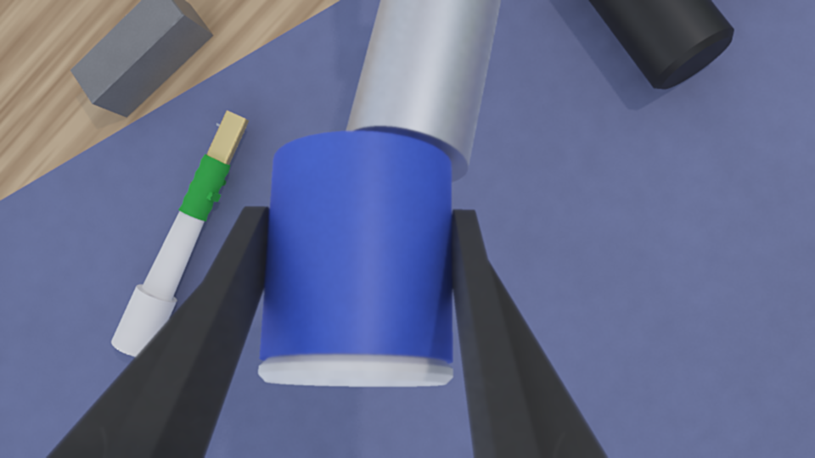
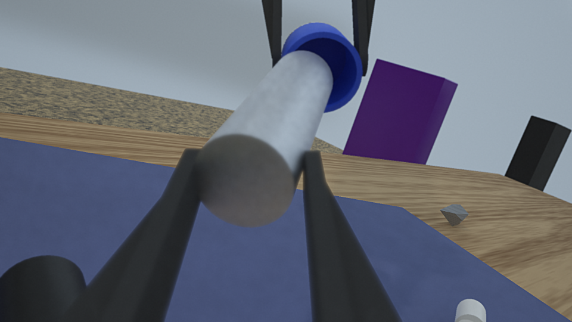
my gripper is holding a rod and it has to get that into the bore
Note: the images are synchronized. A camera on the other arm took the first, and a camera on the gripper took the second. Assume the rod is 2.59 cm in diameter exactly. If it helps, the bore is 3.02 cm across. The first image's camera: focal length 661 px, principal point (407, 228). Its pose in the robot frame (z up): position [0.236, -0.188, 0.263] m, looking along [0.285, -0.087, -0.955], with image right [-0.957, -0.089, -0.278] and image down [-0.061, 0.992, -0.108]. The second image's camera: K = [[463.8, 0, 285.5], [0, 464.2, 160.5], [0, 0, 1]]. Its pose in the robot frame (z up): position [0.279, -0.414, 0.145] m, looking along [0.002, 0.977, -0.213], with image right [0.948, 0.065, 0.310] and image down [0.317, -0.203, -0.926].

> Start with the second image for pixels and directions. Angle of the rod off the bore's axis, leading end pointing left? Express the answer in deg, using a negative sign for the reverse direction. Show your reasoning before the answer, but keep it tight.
Leading end at (302, 81)
50 mm back along its center line: (278, 122)
If it were straight, that would be at (308, 115)
The difference has a component of 30.0 px left
At about 3.07 px/mm, that's 30.0 / 3.07 = 9.8 mm
Its tail end leans asin(9.8 / 50) = 11° that way, so its leading end points right
Answer: -11
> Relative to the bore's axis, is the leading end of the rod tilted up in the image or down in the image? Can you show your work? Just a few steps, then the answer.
Leading end at (302, 81)
50 mm back along its center line: (278, 122)
If it were straight, that would be at (308, 115)
The difference has a component of 7.7 px down in the image
At about 2.95 px/mm, that's 7.7 / 2.95 = 2.6 mm
Its tail end leans asin(2.6 / 50) = 3° that way, so its leading end points up in the image
Answer: up
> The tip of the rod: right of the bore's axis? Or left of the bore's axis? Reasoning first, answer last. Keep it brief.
Leading end at (302, 81), bore at (321, 73)
Gap along the axis ≈ 3.2 mm
Pushed straight in, it lands at (302, 79)
Its miss has a component of 19.5 px left
Scale that way ≈ 2.33 px/mm
Offset = 19.5 / 2.33 = 8.4 mm
Answer: left
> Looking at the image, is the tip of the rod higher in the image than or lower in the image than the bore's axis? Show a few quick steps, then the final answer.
Leading end at (302, 81), bore at (321, 73)
Gap along the axis ≈ 3.2 mm
Pushed straight in, it lands at (302, 79)
Its miss has a component of 5.9 px down in the image
Scale that way ≈ 2.32 px/mm
Offset = 5.9 / 2.32 = 2.5 mm
Answer: lower
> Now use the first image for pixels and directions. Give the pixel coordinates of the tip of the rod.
(405, 157)
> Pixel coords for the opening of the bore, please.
(363, 166)
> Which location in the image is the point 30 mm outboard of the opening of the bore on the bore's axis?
(367, 32)
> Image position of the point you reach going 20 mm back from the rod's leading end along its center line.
(424, 73)
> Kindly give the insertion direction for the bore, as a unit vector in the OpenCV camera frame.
[-0.01, 0.96, -0.26]
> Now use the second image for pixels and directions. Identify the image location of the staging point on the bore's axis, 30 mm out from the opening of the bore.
(328, 90)
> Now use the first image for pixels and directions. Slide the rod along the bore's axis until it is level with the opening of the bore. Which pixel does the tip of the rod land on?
(405, 172)
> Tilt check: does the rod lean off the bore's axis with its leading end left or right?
left
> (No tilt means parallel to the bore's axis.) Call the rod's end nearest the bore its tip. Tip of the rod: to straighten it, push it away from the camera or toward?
Away
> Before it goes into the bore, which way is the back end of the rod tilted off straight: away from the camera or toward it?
The back end is tilted 3° away from the camera.
